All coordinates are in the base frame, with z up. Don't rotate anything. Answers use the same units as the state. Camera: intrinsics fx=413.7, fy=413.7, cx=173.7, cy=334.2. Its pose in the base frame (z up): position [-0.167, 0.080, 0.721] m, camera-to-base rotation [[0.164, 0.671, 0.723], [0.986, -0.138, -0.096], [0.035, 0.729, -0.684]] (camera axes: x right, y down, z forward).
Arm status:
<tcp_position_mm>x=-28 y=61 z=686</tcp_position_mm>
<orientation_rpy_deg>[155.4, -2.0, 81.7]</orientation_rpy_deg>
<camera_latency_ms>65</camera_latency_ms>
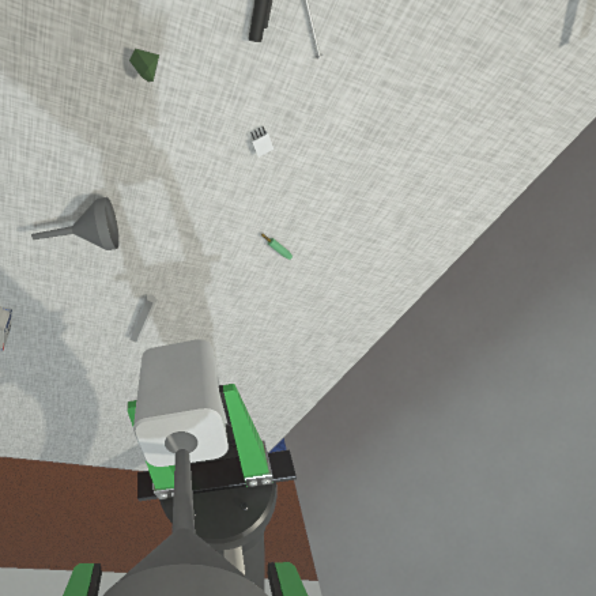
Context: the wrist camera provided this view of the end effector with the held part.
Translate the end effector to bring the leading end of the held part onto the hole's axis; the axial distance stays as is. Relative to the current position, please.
x=-4 y=0 z=-1

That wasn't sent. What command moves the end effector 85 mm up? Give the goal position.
x=-28 y=61 z=771
